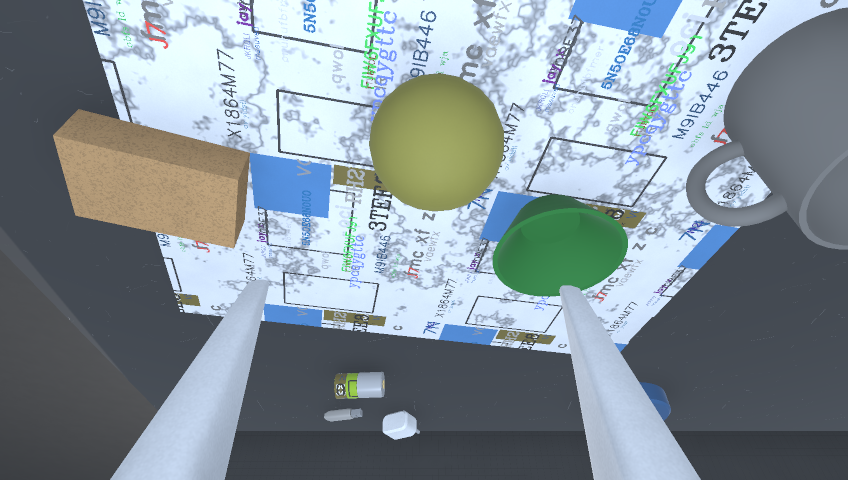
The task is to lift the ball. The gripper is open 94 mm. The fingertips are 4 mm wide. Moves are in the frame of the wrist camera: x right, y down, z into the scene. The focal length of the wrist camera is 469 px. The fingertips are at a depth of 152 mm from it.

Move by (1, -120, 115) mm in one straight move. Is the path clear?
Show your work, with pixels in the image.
Path of the gripper's tip: (415, 285) to (419, 54)
Height above the table: 153 mm to -13 mm
After 153 mm, a finger hits the table at (506, 70).
Answer: No

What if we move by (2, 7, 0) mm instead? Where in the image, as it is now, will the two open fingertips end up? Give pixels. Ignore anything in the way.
(275, 306) and (566, 311)

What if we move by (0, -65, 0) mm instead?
(268, 81) and (559, 88)
